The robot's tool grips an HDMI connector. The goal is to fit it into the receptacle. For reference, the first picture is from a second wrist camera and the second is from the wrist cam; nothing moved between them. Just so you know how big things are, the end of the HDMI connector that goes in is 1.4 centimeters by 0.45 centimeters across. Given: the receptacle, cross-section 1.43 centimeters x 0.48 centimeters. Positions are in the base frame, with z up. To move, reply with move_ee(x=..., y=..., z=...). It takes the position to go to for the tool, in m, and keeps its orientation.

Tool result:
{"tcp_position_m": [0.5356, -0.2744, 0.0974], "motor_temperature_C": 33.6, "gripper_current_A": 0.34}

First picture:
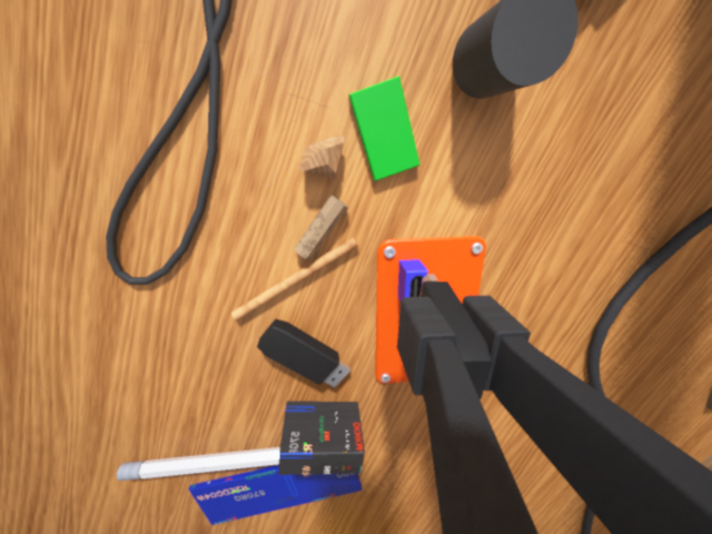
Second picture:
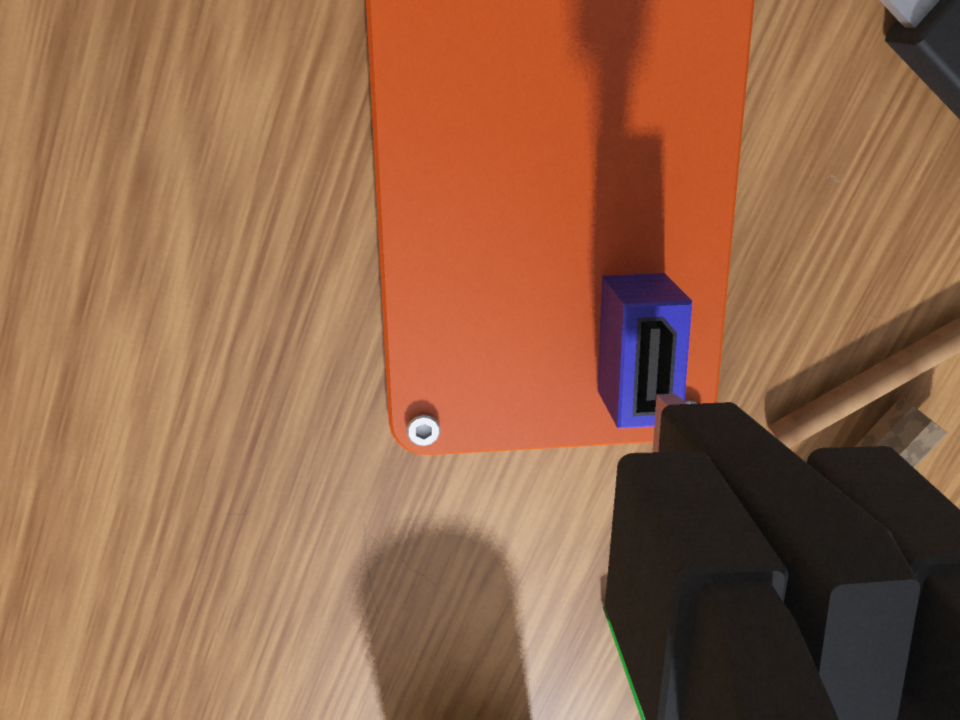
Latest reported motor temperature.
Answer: 33.6 C

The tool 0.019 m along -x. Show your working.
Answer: Now at [0.5356, -0.2744, 0.0974]
Move by [-0.0190, 0.0000, 0.0000]
x: 0.5356 - 0.0190 = 0.5166
y: -0.2744 + 0.0000 = -0.2744
z: 0.0974 + 0.0000 = 0.0974
So: move_ee(x=0.5166, y=-0.2744, z=0.0974)
